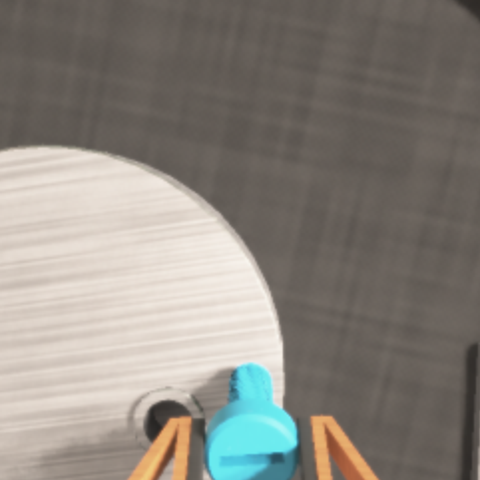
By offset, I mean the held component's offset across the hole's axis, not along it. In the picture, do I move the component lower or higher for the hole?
Move it lower in the picture.

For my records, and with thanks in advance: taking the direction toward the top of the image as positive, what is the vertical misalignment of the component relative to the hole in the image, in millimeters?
+8.5 mm

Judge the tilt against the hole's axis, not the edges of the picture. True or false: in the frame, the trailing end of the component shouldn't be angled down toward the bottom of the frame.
True

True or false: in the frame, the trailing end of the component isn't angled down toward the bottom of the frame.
False

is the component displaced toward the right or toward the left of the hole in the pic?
toward the right

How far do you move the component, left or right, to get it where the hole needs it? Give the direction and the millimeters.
15.2 mm left

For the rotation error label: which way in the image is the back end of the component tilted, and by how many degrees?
Right, 2°

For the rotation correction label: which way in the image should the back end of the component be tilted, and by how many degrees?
Left, 2°
